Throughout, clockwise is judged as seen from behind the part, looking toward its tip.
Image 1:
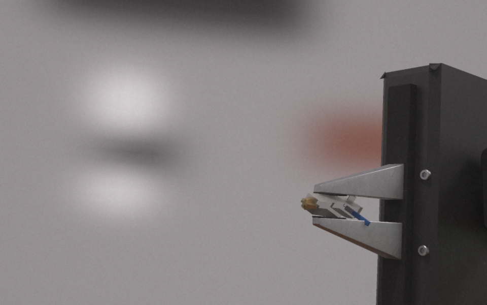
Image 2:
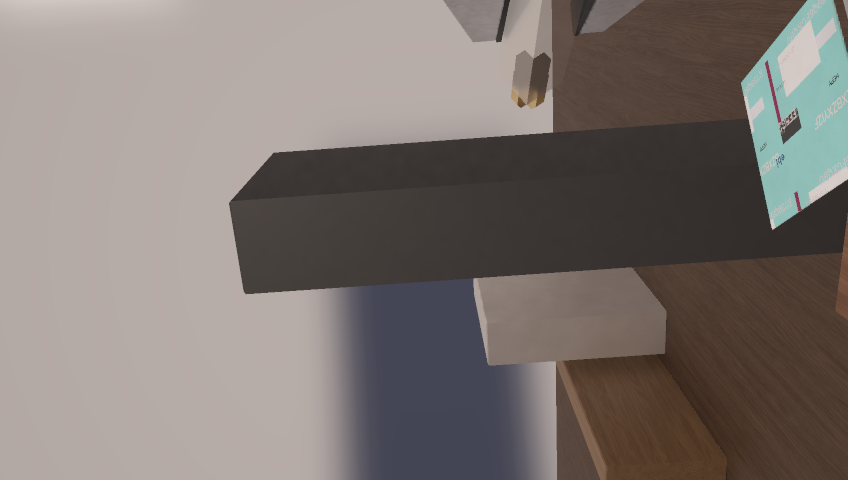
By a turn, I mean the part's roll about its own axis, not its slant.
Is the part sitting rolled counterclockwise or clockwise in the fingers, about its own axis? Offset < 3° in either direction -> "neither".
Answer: Counterclockwise
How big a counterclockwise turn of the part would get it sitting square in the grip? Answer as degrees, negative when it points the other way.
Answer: -31
